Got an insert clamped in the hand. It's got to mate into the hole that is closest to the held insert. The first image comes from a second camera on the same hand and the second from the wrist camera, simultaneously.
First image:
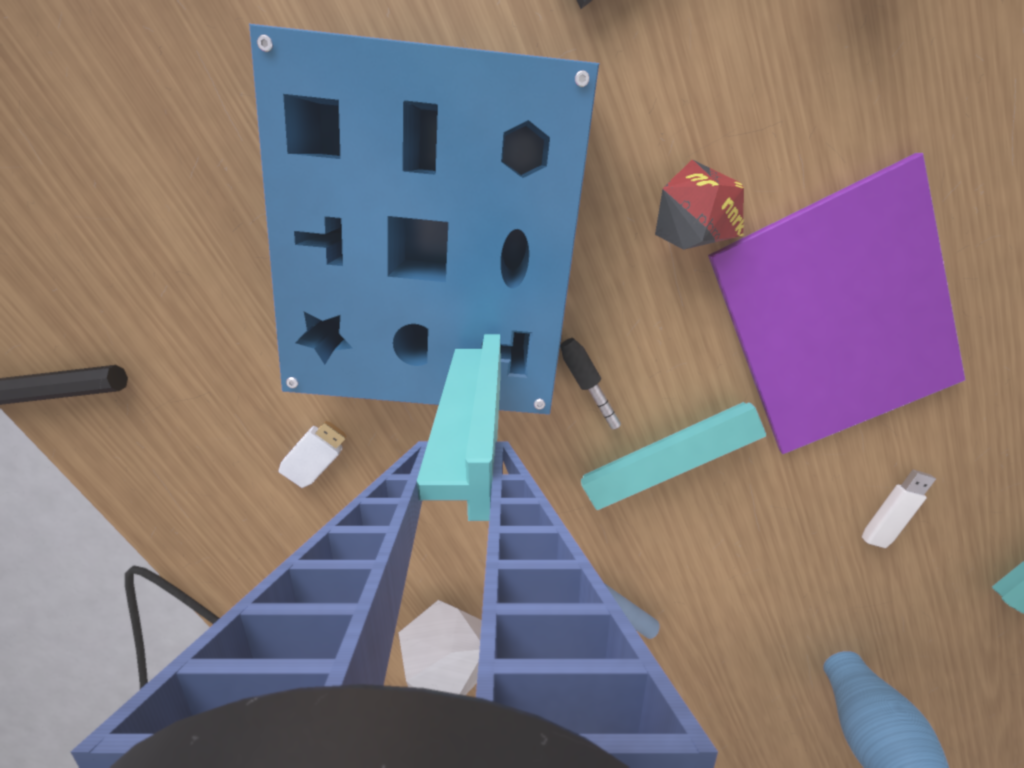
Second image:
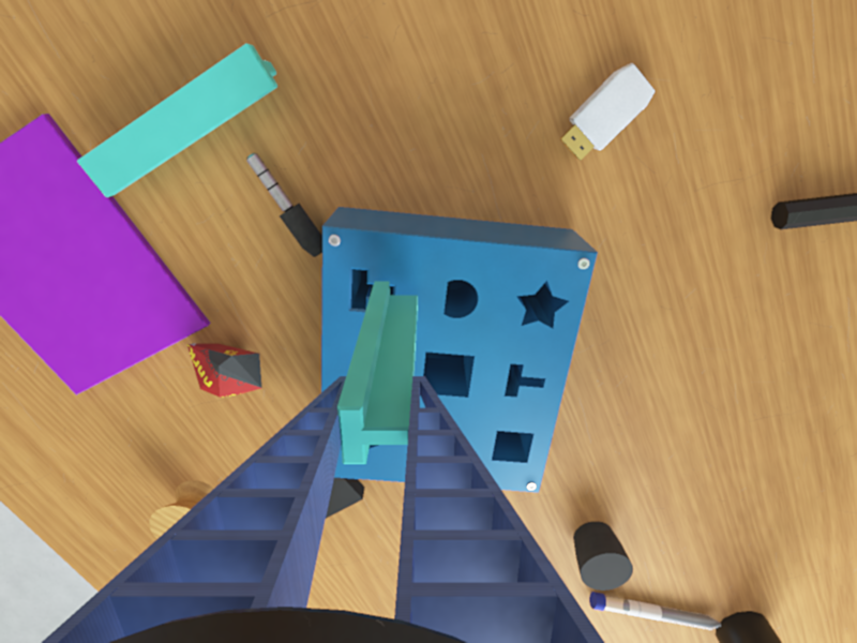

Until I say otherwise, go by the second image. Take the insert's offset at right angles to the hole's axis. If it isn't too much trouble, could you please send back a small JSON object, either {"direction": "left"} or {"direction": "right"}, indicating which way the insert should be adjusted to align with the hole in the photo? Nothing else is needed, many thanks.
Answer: {"direction": "left"}
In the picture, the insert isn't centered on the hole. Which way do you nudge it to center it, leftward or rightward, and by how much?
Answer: Leftward, 12 mm
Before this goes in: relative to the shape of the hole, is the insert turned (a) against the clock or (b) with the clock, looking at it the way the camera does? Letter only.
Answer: a
